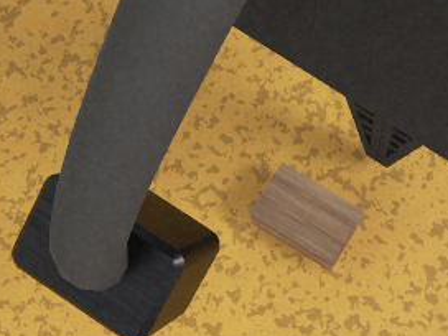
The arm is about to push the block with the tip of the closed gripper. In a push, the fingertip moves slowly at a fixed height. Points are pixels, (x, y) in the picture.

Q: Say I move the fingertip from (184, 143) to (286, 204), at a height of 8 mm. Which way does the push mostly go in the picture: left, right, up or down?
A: right

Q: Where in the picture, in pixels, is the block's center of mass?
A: (306, 217)

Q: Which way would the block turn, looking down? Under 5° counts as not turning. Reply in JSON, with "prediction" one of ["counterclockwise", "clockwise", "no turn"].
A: {"prediction": "no turn"}
